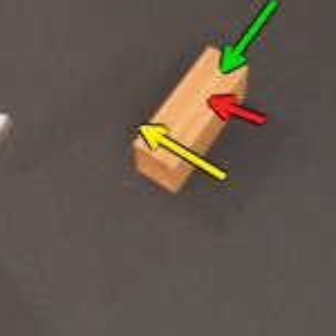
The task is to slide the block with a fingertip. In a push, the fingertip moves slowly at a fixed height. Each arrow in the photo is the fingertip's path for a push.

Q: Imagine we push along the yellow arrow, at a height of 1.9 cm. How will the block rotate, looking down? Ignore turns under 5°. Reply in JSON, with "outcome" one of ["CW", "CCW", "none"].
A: {"outcome": "CW"}
